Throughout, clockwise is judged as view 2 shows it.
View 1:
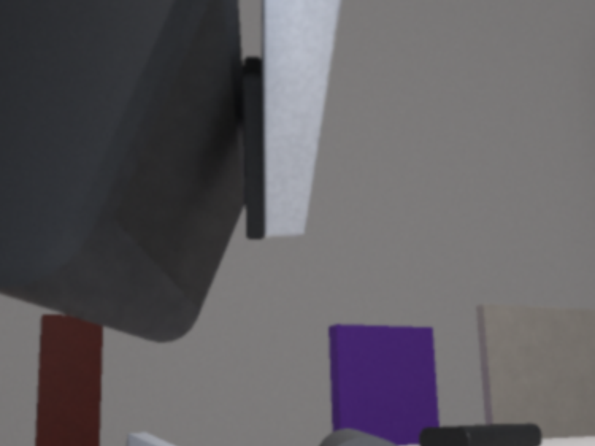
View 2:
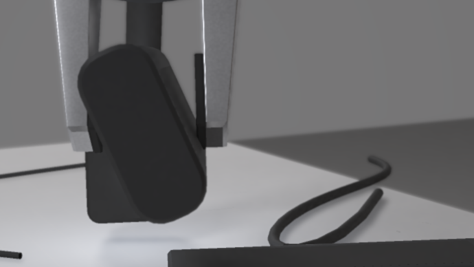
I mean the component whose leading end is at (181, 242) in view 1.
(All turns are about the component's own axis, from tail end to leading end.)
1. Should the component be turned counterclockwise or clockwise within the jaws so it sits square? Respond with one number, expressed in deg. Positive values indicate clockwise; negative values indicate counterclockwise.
22.7

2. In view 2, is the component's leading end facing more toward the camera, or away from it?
Toward

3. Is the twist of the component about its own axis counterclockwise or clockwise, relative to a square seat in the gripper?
Counterclockwise
